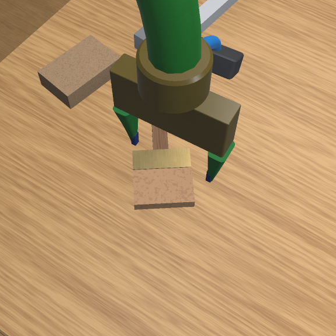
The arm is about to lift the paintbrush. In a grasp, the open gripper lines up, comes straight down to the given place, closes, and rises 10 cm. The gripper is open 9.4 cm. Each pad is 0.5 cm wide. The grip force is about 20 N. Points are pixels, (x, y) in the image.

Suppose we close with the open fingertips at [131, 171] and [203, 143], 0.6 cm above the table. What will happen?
It's held firmly, and lifts cleanly.
